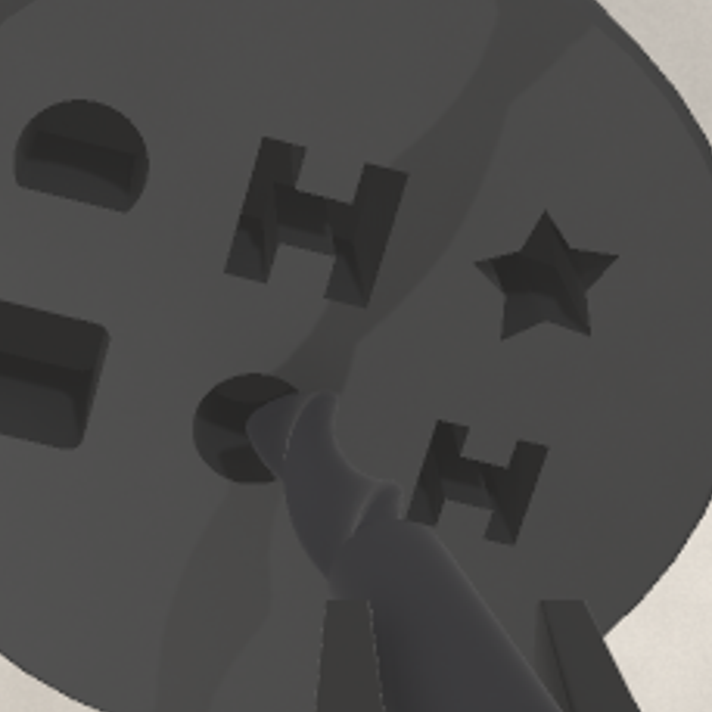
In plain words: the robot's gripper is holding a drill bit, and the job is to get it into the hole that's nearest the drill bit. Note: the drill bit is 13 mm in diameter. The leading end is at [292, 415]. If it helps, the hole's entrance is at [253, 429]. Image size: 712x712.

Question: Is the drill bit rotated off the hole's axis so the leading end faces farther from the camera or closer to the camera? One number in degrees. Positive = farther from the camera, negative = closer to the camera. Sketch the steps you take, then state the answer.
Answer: Leading end at [292, 415]
50 mm back along its center line: [386, 574]
If it were straight, that would be at [313, 656]
The difference has a component of 70.7 px closer to the camera
At about 8.62 px/mm, that's 70.7 / 8.62 = 8.2 mm
Its rear end leans asin(8.2 / 50) = 9° that way, so its leading end points farther from the camera
Final answer: 9

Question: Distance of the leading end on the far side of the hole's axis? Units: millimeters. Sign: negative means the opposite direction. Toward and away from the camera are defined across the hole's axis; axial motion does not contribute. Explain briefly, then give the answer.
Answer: Leading end at [292, 415], hole at [253, 429]
Gap along the axis ≈ 2.9 mm
Pushed straight in, it lands at [291, 404]
Its miss has a component of 22.5 px closer to the camera
Scale that way ≈ 6.74 px/mm
Offset = 22.5 / 6.74 = 3.3 mm
Final answer: -3.3

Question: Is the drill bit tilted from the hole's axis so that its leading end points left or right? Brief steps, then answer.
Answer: Leading end at [292, 415]
50 mm back along its center line: [386, 574]
If it were straight, that would be at [313, 656]
The difference has a component of 77.9 px right
At about 9.86 px/mm, that's 77.9 / 9.86 = 7.9 mm
Its rear end leans asin(7.9 / 50) = 9° that way, so its leading end points left
Final answer: Left
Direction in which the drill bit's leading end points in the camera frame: [-0.14, -0.07, 0.99]
